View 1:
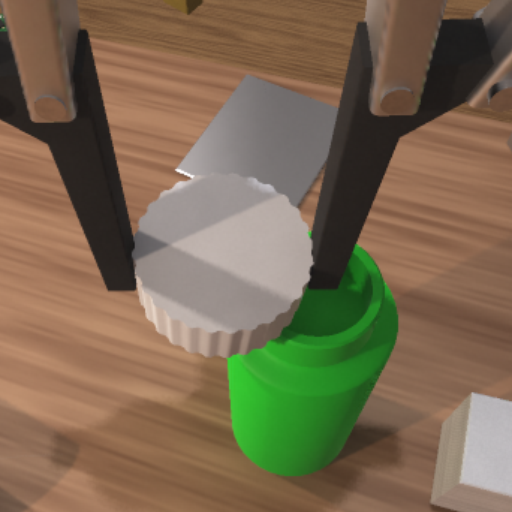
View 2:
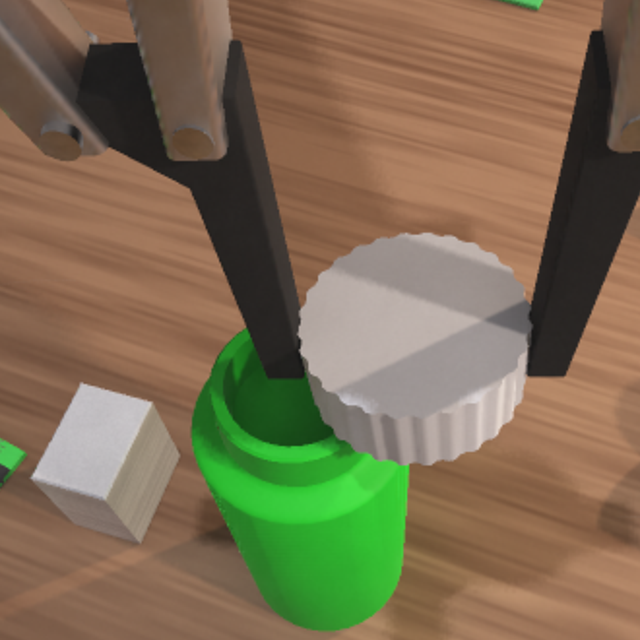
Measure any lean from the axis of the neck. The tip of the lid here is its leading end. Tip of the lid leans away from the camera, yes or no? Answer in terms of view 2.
No

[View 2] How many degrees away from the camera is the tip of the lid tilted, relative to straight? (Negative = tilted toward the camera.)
-4°

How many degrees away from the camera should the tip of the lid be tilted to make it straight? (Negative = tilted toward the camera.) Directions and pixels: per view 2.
4°

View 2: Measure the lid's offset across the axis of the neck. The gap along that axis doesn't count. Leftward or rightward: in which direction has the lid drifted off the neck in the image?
Rightward

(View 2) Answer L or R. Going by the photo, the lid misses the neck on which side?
R

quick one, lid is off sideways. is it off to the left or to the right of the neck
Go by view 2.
to the right

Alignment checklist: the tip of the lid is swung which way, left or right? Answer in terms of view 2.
right

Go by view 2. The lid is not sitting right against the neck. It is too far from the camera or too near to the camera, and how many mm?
Too near to the camera, by 1.8 mm.
